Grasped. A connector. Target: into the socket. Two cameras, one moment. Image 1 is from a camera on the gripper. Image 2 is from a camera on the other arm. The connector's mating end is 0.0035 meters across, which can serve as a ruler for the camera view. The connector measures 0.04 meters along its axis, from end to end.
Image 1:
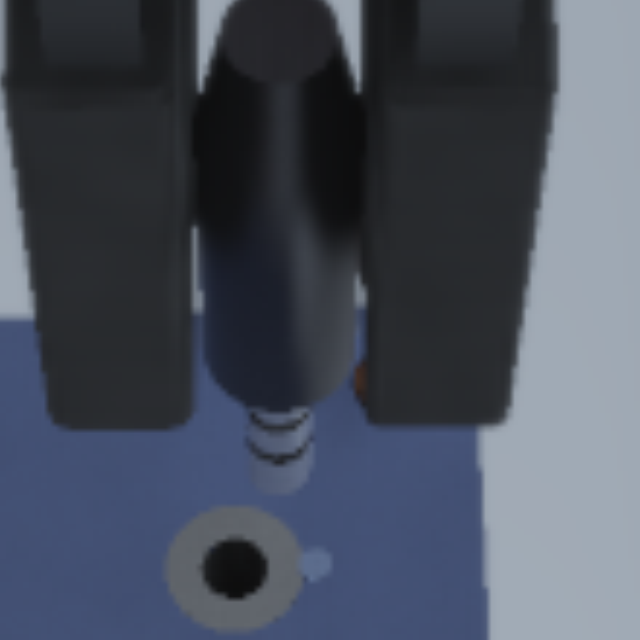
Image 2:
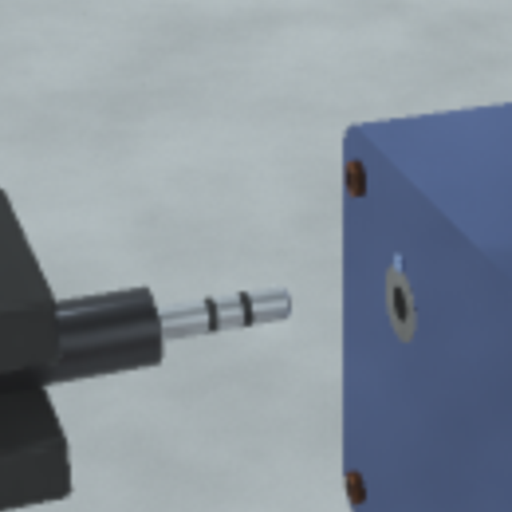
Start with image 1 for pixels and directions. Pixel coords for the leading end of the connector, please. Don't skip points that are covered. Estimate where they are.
(278, 471)
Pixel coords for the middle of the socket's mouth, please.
(234, 568)
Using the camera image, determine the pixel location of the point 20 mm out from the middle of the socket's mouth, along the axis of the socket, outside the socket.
(230, 404)
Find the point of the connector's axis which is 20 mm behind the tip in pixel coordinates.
(278, 281)
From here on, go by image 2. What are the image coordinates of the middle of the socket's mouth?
(400, 303)
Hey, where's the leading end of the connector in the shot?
(287, 301)
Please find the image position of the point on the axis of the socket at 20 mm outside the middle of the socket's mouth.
(214, 337)
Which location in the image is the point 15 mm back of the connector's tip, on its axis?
(142, 327)
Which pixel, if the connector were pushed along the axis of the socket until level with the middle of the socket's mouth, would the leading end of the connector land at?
(400, 282)
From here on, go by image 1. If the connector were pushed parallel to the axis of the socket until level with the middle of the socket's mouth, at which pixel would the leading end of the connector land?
(278, 568)
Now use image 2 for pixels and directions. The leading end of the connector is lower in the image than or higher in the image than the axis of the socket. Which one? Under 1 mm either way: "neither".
Higher
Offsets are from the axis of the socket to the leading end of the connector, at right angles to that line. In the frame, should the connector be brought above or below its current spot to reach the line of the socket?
Below
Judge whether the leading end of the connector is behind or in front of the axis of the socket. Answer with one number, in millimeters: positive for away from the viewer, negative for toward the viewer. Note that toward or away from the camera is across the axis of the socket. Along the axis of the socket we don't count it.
-1.3
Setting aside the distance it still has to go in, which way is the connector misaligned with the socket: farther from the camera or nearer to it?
Nearer
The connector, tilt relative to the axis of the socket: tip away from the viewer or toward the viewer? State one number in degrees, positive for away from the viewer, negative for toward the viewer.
0
